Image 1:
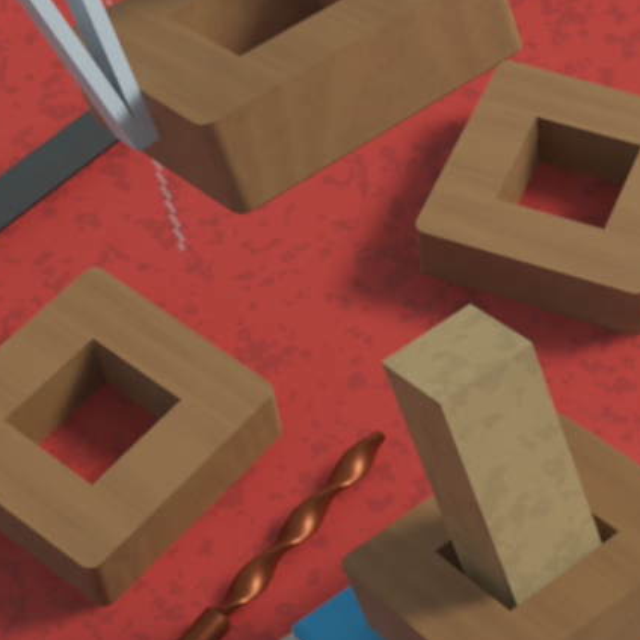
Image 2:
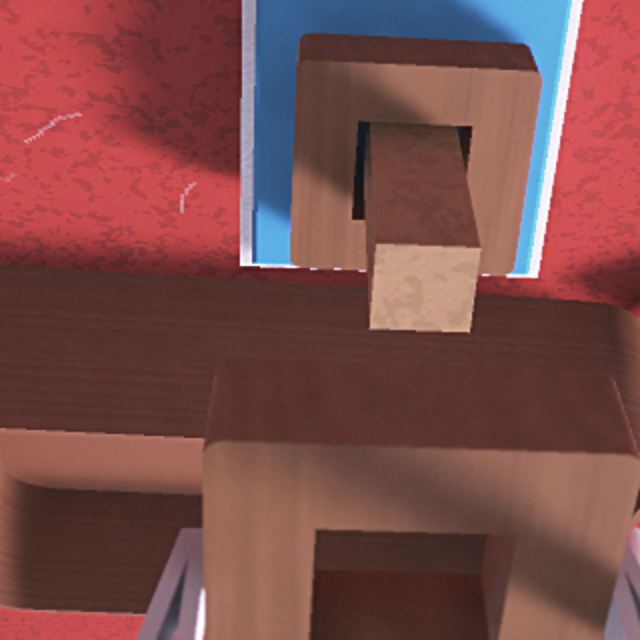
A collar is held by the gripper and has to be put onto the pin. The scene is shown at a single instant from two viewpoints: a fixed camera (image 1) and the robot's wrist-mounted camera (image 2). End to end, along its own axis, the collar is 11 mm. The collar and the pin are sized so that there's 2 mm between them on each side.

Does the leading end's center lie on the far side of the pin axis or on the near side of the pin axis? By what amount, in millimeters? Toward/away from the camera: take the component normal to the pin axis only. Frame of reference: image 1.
0 mm

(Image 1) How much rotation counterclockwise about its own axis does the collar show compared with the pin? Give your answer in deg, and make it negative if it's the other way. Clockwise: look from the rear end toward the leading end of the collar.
0

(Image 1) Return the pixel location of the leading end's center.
[304, 84]

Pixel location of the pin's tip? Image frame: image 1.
[455, 352]

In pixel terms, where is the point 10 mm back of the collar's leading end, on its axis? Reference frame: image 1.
[274, 8]

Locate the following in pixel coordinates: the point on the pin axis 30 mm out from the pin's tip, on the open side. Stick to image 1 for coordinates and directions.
[380, 150]

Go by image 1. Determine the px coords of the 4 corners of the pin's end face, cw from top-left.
[381, 361], [470, 304], [531, 342], [440, 403]

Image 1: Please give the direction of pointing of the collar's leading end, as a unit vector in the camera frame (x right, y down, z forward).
[0.25, 0.82, 0.52]

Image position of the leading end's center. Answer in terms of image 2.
[402, 509]

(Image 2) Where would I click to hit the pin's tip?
[424, 289]

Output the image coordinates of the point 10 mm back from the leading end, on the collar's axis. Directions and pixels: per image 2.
[407, 590]

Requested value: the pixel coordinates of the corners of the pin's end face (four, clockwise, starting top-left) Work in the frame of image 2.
[376, 243], [481, 248], [469, 332], [369, 328]

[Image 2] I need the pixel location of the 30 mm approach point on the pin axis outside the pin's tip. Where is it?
[441, 445]

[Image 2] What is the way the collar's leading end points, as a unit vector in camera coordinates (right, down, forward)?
[-0.02, -0.48, 0.88]

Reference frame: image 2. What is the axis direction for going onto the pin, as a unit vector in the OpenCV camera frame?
[-0.02, -0.48, 0.88]

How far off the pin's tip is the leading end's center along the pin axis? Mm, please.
41 mm

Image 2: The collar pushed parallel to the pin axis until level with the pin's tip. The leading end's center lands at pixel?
[387, 276]

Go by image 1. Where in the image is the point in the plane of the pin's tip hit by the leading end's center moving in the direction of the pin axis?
[414, 369]
